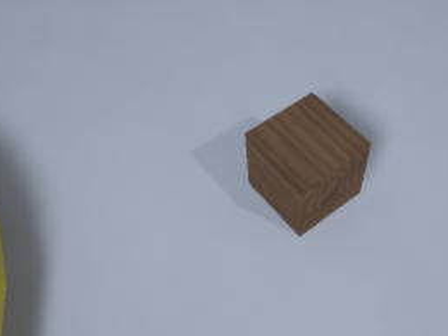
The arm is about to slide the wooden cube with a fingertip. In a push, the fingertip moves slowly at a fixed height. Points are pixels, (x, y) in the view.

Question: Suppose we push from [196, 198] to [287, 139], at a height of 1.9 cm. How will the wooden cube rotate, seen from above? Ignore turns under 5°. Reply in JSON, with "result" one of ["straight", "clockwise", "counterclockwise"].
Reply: {"result": "clockwise"}
